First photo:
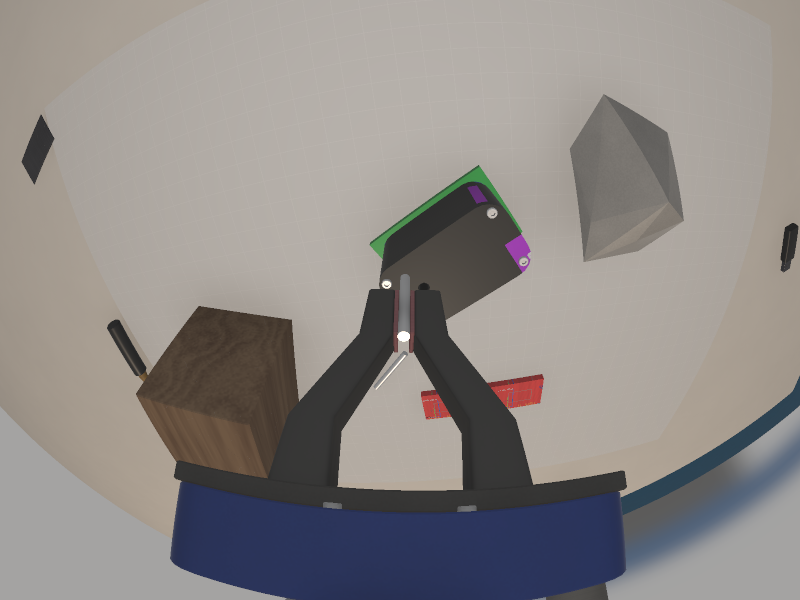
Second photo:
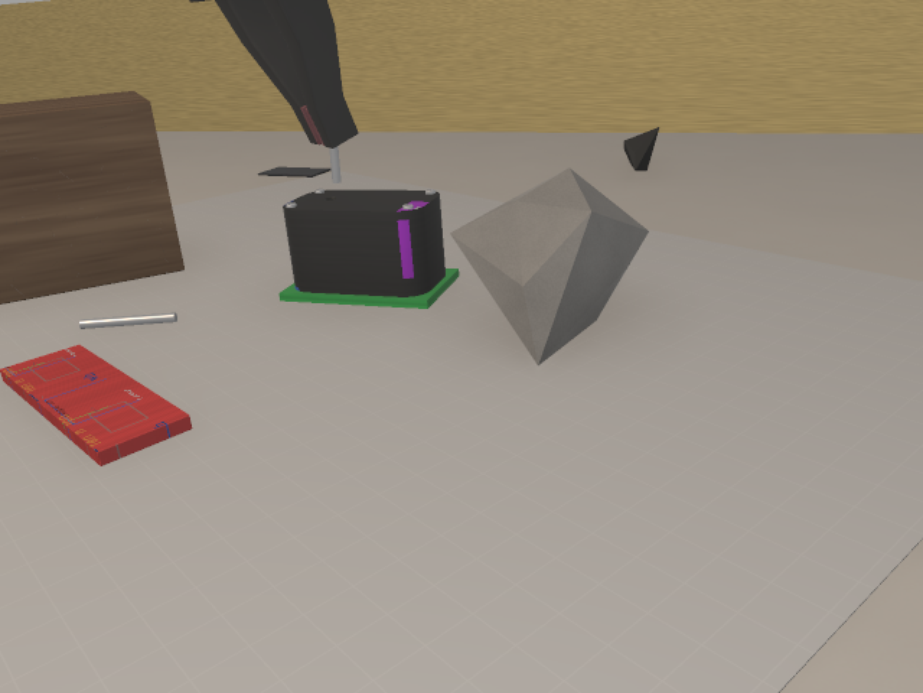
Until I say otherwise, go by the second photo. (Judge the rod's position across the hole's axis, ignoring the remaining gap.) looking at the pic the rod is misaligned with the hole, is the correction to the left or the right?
to the left
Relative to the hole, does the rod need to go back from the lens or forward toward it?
Forward toward the lens, 10.7 mm.
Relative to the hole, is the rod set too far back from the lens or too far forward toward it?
Too far back from the lens, 10.7 mm.
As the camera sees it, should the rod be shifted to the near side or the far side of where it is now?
the near side
